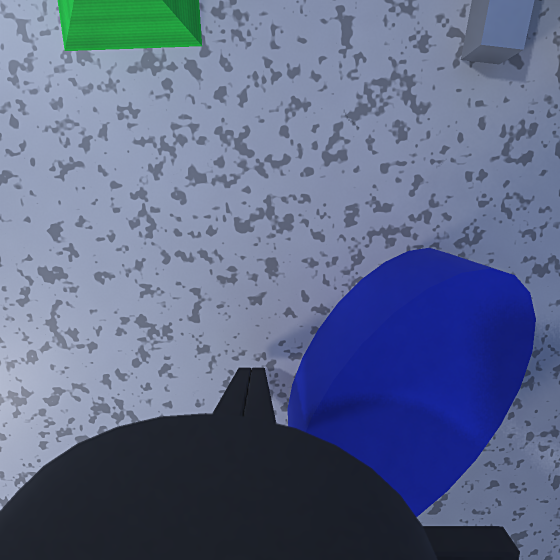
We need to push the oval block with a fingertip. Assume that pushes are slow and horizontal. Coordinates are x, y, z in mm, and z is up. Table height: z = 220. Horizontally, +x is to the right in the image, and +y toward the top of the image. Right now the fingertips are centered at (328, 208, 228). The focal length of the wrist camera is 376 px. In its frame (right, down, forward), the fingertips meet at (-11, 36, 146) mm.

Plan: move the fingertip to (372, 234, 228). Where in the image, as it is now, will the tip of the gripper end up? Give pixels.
(368, 309)

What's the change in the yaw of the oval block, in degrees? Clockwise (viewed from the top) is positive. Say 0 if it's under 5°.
19
